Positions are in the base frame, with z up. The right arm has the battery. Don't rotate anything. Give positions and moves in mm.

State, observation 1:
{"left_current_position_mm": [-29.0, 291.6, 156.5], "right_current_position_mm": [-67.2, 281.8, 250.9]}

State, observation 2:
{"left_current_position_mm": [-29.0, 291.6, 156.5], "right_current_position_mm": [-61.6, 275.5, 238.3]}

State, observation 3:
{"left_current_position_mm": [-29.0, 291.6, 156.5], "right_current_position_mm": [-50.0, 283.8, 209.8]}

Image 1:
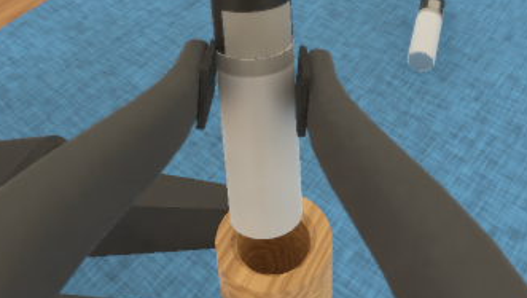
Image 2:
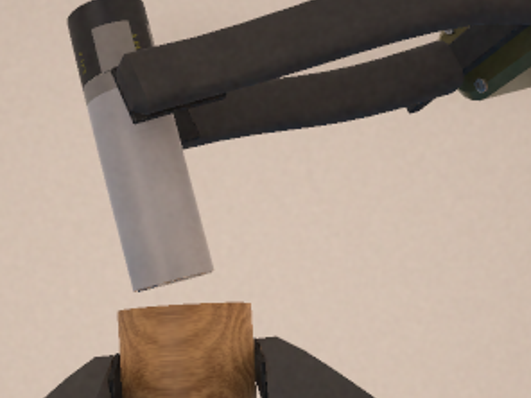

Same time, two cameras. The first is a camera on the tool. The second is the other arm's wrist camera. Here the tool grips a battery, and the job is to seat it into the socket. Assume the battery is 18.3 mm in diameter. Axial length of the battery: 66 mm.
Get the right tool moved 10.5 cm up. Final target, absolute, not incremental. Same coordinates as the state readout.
[-50.0, 283.8, 314.8]
